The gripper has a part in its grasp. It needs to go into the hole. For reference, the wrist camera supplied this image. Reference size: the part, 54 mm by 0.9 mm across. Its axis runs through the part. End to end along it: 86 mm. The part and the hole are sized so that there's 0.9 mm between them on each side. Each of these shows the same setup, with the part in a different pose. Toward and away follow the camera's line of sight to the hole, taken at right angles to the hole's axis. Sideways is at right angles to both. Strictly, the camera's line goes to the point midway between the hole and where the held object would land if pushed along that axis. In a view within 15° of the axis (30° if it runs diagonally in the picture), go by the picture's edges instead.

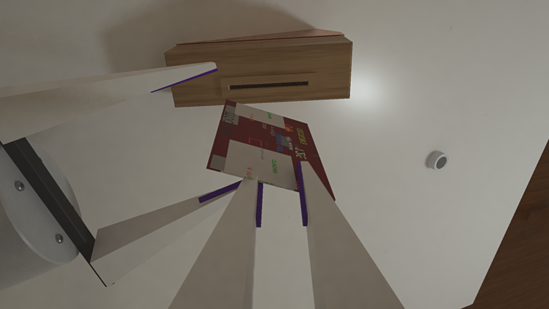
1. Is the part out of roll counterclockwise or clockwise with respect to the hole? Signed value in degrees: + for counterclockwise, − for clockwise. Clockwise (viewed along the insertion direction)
-22
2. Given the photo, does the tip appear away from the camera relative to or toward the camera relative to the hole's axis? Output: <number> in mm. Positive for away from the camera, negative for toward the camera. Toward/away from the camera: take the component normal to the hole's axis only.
9
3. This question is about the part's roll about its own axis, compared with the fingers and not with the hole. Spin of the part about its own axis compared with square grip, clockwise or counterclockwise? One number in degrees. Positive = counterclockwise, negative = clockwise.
-20
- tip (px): (267, 112)

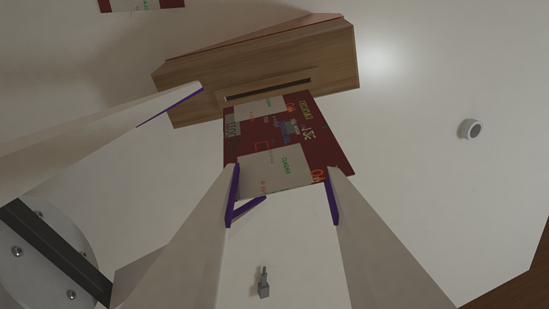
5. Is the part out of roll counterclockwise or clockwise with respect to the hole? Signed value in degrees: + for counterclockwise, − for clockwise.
-3
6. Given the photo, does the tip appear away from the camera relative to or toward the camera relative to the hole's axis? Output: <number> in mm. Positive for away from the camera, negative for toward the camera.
3
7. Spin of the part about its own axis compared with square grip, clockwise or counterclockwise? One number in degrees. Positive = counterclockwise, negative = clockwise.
8
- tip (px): (265, 99)

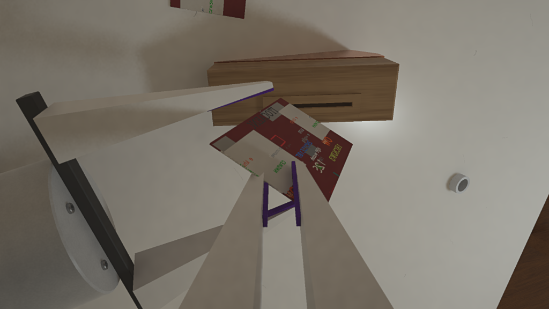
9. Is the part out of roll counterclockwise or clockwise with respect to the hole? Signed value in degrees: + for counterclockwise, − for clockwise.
-30
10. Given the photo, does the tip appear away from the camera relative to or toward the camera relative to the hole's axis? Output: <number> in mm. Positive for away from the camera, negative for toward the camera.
3
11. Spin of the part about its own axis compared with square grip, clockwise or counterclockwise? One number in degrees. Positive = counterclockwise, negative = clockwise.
-30
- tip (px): (316, 121)

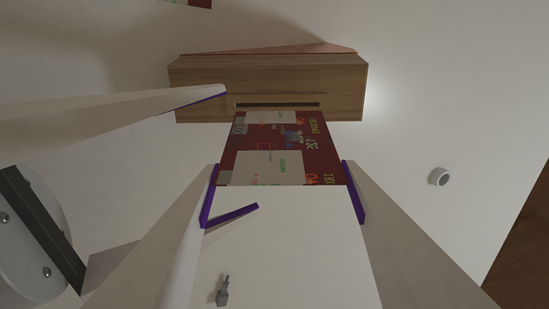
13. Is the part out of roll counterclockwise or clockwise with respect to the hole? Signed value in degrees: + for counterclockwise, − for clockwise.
0
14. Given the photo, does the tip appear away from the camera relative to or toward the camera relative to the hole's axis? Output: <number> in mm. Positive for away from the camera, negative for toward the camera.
0
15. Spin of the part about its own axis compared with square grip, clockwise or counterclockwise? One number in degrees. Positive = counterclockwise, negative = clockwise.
-1
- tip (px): (278, 111)
